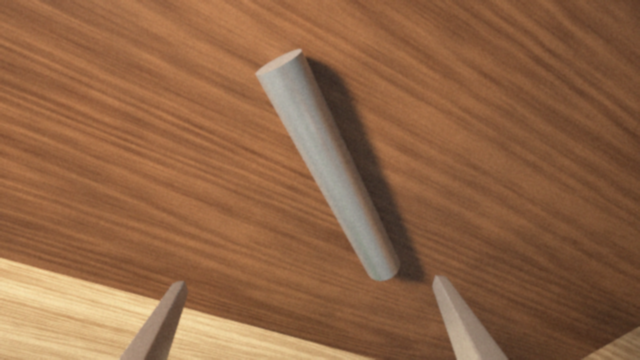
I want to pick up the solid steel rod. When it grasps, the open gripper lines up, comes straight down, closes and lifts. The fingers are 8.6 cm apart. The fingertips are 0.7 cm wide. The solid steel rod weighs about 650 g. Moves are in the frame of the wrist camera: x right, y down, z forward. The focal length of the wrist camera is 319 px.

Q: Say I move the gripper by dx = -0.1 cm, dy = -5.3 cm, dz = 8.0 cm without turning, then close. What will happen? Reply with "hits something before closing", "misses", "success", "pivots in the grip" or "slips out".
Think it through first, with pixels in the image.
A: Open fingertips: (240, 152) and (384, 150)
Their height above the table: 0.6 cm
Way in: clear.
The fingers overlap it by 1.9 cm from their tips.
Width at the pads: 3.2 cm
Once gripped, the pads press on it about 25° from head-on.
Weight: about 650 g
Center of mass: (341, 184), 2.2 cm horizontally from the middle of where it's gripped
That's more twist than the pads can resist.
Answer: pivots in the grip

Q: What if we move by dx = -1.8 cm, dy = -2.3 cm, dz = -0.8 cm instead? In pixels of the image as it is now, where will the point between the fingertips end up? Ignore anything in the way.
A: (254, 221)

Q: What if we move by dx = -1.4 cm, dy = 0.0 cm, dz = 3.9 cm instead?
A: (284, 256)

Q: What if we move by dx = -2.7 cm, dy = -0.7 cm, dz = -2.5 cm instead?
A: (209, 285)

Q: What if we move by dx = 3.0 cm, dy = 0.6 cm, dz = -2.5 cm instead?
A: (422, 335)

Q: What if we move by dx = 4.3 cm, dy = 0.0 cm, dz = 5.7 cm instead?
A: (396, 248)

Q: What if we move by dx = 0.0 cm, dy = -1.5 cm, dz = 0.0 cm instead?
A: (311, 239)

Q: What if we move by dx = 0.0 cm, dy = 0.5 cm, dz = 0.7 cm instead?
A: (312, 290)

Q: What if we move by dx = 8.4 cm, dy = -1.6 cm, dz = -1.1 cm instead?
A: (576, 243)
